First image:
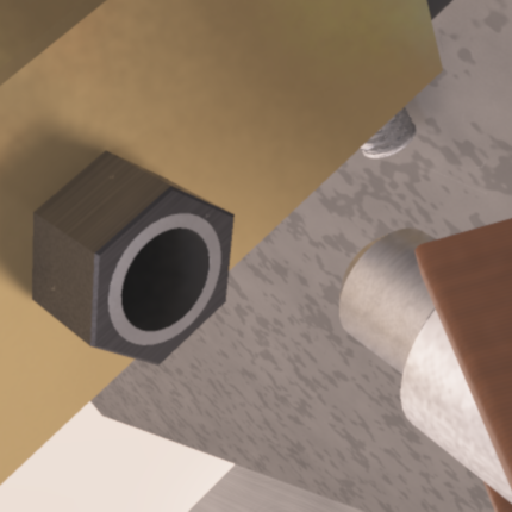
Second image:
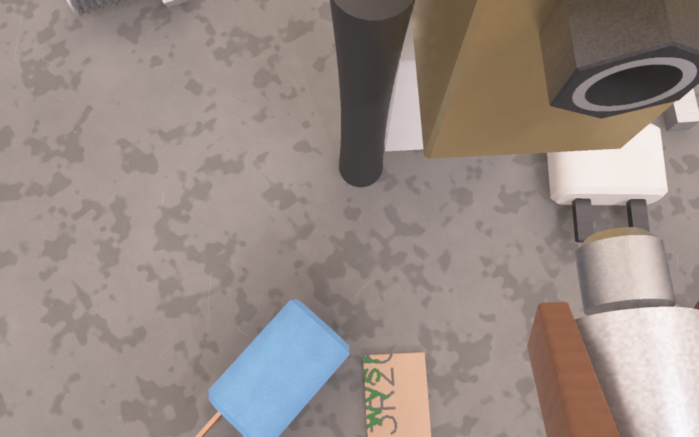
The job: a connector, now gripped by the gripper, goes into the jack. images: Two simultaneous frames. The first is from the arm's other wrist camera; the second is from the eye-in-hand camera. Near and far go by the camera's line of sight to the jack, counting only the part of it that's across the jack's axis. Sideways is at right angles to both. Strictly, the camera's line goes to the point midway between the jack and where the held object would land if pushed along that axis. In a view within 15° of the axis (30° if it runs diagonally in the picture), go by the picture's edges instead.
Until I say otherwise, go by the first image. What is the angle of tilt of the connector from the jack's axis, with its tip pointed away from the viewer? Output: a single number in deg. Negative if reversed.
0.8
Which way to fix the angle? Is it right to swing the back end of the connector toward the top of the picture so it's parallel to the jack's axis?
yes
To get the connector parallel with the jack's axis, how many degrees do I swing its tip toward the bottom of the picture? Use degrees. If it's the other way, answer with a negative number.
6.0
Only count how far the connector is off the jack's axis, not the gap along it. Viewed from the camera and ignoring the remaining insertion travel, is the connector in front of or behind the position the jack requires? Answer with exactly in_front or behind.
behind
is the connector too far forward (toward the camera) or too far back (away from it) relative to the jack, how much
too far back, 5.9 mm
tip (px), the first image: [373, 274]
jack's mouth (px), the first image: [166, 280]
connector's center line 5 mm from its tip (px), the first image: [408, 298]
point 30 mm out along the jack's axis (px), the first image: [360, 406]
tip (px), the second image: [615, 236]
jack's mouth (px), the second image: [632, 86]
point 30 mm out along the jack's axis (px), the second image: [669, 282]
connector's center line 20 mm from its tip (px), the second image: [638, 359]
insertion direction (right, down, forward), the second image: [-0.05, -0.97, 0.25]
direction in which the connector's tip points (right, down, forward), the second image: [-0.02, -0.94, 0.35]
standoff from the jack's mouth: 20.2 mm
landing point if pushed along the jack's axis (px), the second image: [596, 123]
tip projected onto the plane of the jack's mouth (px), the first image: [244, 208]
